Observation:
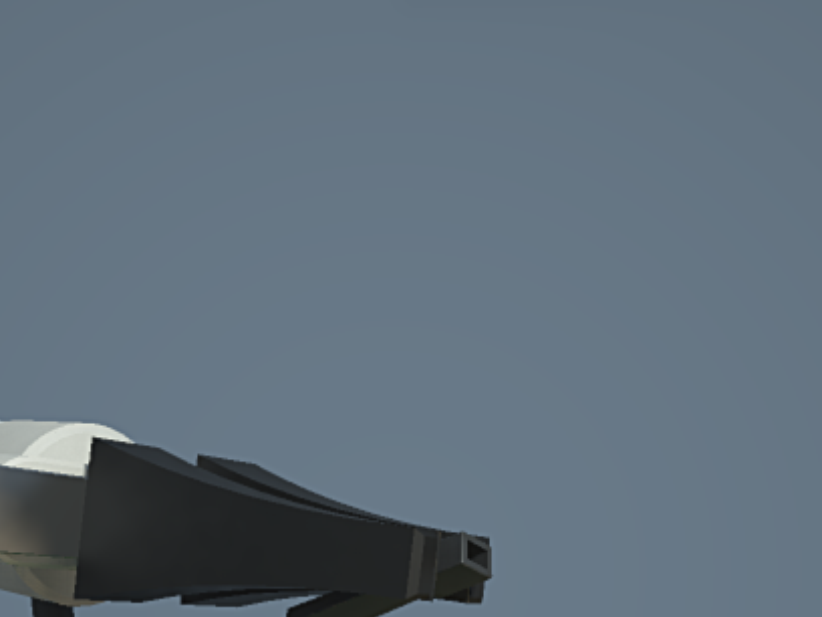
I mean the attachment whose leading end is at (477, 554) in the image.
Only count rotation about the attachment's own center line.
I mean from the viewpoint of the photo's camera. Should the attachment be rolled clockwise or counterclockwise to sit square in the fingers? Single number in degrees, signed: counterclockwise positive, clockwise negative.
18
